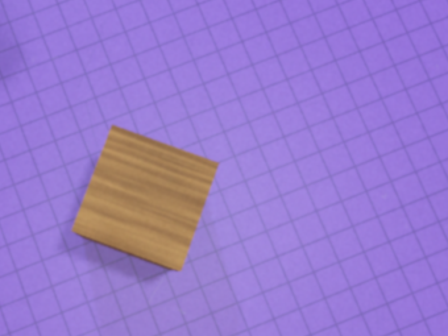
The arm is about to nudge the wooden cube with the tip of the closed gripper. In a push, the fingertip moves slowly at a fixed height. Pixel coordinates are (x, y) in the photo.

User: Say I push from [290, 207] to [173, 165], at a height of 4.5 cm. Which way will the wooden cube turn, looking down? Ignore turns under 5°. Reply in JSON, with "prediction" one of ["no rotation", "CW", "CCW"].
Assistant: {"prediction": "CCW"}
